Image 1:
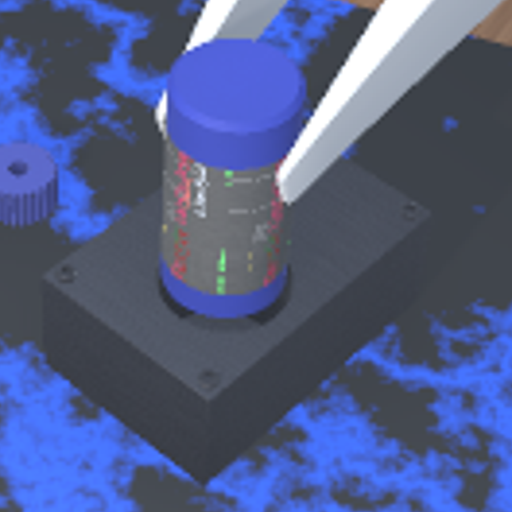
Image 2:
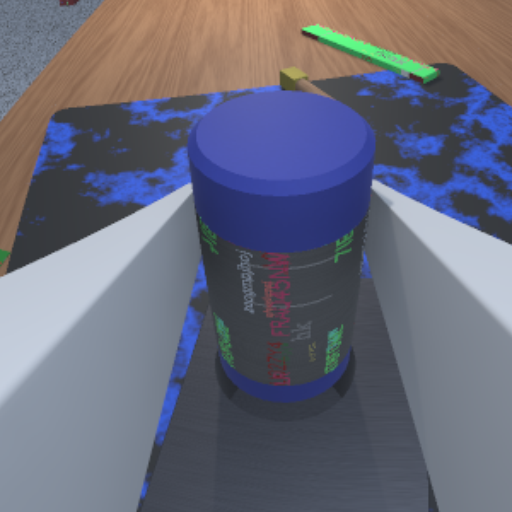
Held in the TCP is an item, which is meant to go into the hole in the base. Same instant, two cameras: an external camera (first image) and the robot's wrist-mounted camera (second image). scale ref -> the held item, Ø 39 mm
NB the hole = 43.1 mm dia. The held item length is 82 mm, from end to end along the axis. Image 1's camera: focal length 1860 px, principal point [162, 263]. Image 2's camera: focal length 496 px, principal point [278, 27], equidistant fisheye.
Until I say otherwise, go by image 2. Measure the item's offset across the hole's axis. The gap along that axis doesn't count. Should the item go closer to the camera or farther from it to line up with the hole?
Closer
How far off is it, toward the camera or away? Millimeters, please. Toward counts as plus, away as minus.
-2 mm
